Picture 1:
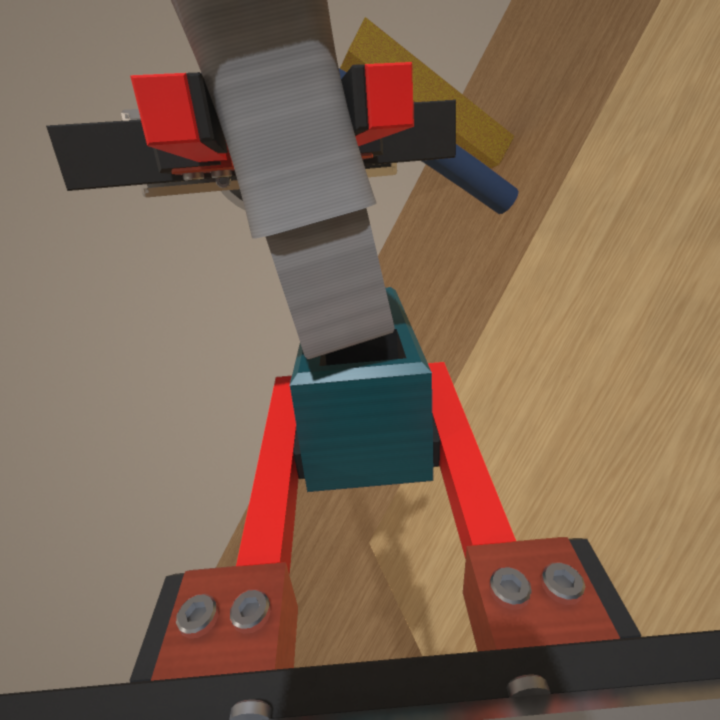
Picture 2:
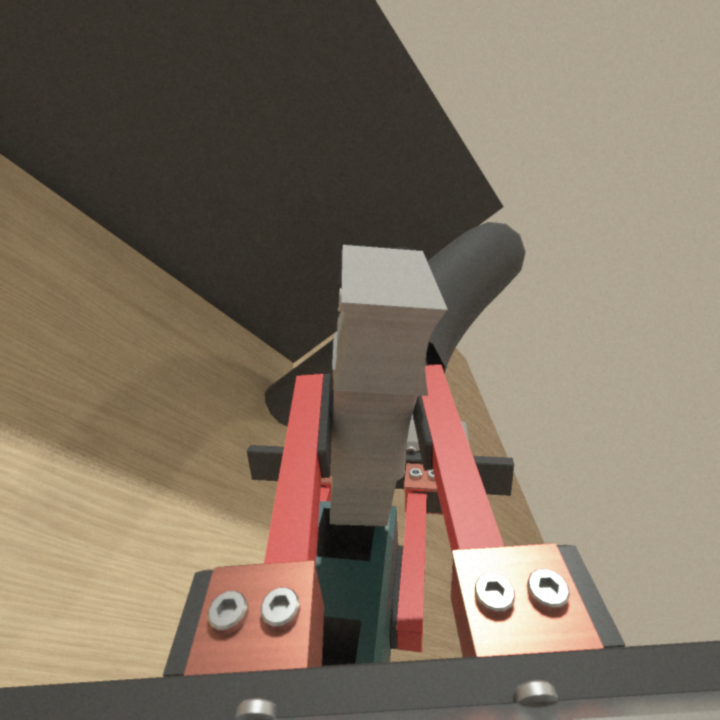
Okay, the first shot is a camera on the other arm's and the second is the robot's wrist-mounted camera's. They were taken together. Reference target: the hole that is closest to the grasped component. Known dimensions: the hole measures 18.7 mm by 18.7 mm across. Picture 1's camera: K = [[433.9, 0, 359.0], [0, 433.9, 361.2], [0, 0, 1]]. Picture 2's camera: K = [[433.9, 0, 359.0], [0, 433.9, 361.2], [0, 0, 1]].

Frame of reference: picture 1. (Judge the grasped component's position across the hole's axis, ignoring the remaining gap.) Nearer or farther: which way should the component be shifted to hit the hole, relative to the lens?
Farther
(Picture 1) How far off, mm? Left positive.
3.7 mm
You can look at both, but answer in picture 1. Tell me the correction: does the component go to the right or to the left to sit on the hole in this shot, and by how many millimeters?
To the right, 3.7 millimeters
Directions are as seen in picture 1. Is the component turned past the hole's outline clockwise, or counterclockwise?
counterclockwise
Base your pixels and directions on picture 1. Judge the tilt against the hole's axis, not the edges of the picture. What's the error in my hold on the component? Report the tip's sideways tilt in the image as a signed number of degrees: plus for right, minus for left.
10°
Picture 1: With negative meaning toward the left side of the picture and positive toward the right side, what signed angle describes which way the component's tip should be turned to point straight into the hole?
-10°
